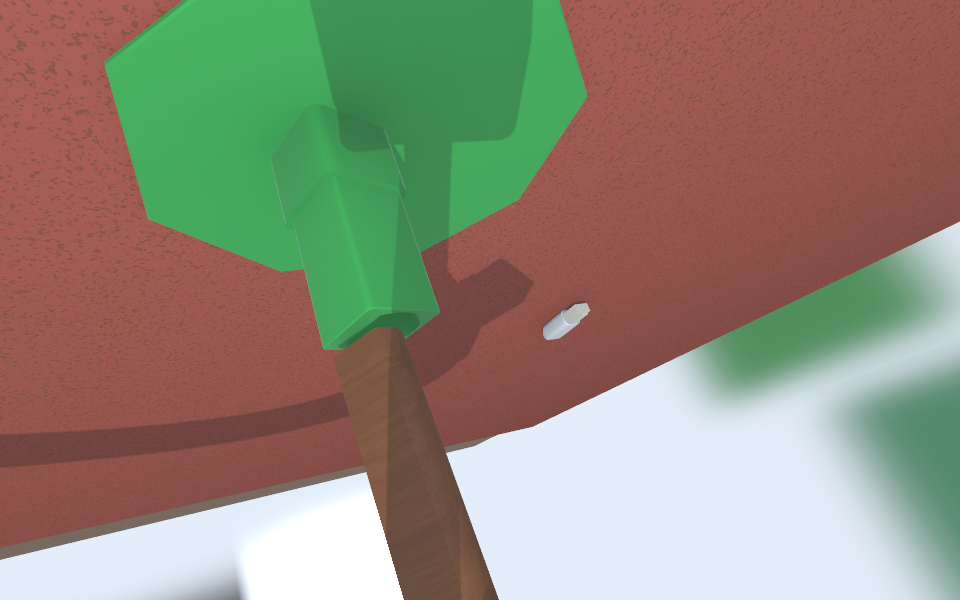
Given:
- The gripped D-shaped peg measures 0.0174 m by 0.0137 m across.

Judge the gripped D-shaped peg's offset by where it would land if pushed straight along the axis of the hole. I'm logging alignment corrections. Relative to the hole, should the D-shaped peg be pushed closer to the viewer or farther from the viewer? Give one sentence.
It should be pushed farther from the viewer.

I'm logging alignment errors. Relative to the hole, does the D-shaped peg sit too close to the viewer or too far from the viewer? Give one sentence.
It sits too close to the viewer.

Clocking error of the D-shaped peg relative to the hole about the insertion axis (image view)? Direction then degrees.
CW 12 deg

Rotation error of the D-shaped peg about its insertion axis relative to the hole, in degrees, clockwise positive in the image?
+12

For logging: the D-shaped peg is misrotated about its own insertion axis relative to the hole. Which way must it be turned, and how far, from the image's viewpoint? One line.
counterclockwise 12 degrees

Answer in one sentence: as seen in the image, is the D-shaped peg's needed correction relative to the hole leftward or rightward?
Its needed correction is rightward.

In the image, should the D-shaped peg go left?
No

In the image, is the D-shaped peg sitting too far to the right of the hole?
No

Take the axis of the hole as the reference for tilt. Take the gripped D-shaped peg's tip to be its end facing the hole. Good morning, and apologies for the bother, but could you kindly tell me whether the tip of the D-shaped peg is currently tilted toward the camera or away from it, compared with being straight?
Away

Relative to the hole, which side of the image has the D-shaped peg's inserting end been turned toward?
Left
